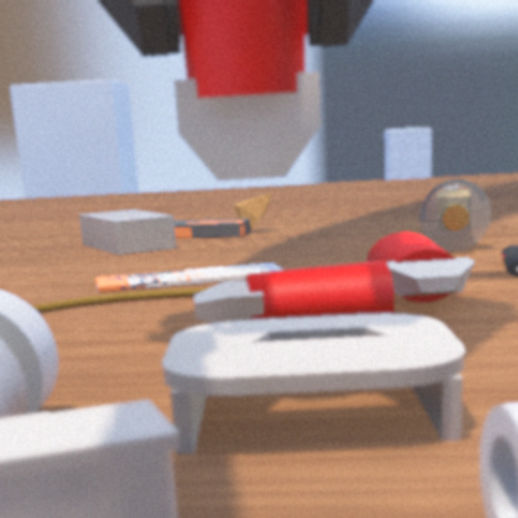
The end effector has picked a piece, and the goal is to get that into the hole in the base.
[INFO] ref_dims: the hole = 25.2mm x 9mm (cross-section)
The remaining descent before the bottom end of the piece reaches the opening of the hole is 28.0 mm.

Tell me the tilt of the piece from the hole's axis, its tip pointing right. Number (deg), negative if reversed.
0
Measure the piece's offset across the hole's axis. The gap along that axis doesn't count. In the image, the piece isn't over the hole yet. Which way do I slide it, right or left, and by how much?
Right, 11 mm
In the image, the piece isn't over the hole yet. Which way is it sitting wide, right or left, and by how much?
Left, 11 mm
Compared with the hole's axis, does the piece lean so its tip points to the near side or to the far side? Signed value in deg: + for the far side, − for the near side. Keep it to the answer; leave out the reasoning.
0
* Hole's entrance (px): [318, 334]
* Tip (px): [251, 178]
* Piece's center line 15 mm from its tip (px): [246, 86]
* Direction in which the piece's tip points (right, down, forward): [0.05, 0.94, 0.33]
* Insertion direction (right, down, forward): [0.05, 0.94, 0.33]
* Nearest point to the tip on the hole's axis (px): [313, 175]
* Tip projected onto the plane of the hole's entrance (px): [259, 335]
